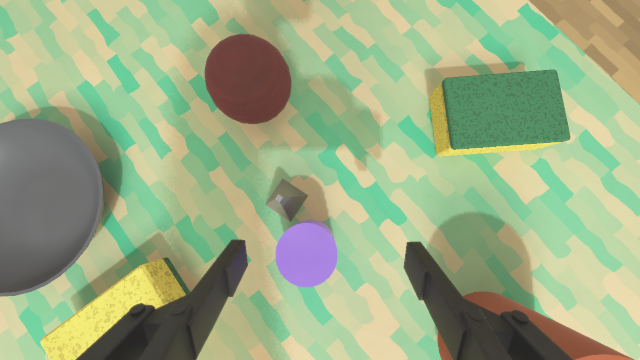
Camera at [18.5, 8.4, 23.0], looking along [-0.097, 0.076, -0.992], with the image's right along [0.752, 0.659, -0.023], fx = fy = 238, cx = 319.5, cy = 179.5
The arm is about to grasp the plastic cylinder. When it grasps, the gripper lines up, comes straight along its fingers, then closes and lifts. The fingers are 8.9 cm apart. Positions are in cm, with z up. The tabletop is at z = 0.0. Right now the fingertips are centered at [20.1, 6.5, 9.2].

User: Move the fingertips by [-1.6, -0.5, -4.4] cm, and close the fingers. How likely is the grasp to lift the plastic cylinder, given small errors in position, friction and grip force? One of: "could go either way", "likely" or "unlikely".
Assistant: likely

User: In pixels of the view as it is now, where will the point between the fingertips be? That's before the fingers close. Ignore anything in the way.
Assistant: [304, 233]

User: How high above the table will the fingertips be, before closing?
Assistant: 4.7 cm

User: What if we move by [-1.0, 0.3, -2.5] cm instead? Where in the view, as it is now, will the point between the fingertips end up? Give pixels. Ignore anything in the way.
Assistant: [316, 232]

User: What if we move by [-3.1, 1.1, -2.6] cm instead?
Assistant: [301, 203]

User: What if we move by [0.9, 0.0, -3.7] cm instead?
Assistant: [334, 253]

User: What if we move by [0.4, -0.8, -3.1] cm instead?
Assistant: [322, 258]
